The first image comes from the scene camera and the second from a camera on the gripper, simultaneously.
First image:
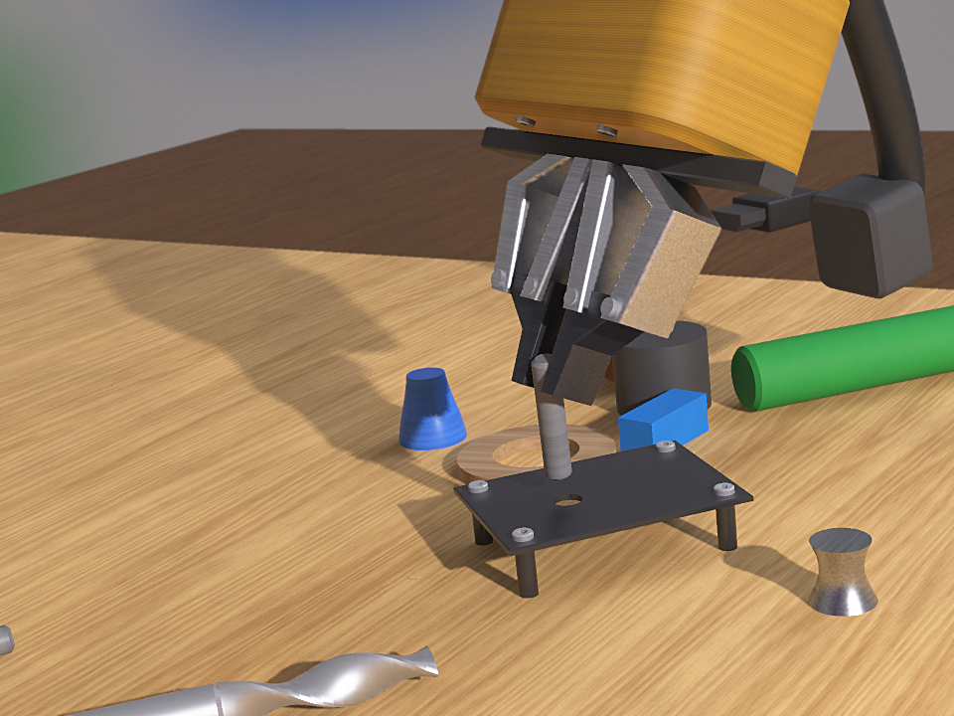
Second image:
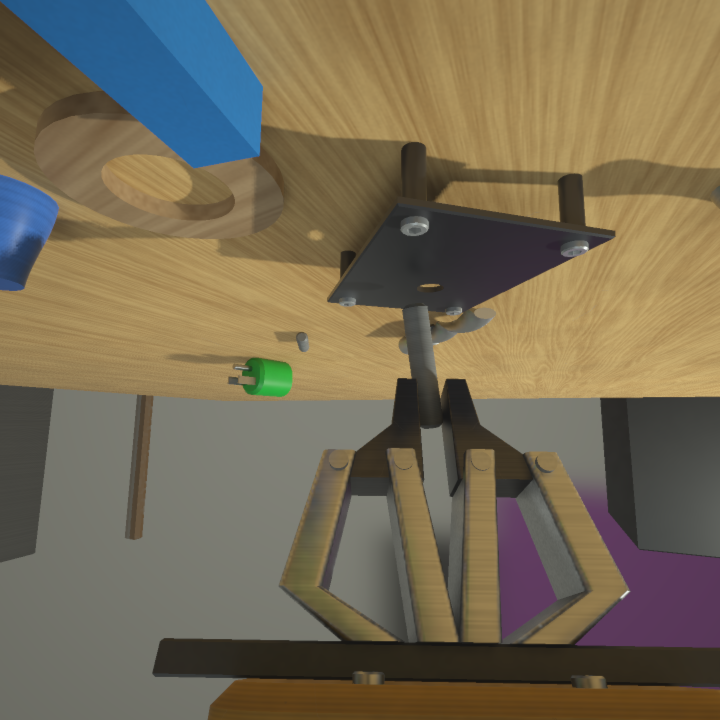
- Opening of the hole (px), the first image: [567, 499]
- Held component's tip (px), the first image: [558, 475]
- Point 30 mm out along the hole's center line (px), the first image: [557, 391]
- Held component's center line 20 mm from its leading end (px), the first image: [550, 409]
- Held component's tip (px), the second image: [414, 304]
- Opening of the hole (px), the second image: [430, 288]
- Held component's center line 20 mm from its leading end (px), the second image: [423, 374]
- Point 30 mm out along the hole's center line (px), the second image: [431, 392]
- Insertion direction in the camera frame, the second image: [0.01, -0.99, 0.14]
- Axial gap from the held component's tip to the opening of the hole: 5.2 mm
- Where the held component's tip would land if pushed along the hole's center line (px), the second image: [413, 287]
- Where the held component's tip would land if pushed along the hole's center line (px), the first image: [560, 493]
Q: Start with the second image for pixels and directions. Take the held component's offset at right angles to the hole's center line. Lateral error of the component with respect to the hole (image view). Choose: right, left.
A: Left
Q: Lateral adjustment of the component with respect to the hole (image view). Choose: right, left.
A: Right
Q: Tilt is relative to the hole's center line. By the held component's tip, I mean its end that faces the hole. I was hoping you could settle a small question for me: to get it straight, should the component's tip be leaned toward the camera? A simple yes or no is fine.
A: No
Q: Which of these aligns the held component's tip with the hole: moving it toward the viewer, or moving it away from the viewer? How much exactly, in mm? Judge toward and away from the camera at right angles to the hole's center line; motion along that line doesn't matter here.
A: 1.8 mm away
